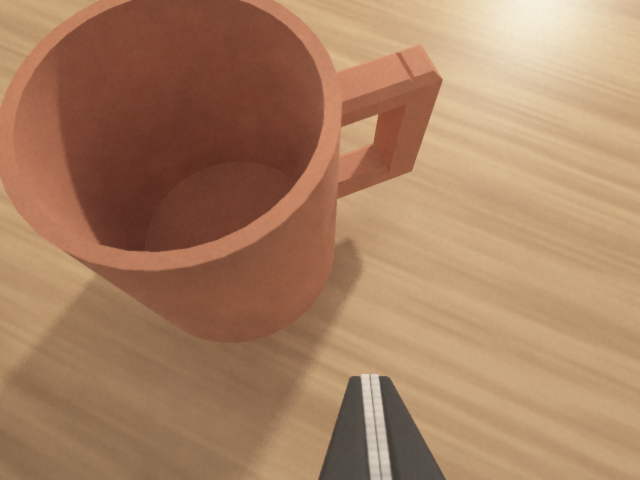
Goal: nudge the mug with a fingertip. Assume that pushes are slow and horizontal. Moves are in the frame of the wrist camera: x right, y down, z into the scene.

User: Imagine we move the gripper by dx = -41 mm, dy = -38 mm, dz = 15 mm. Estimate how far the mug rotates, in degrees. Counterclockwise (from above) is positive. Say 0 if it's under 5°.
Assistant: -22
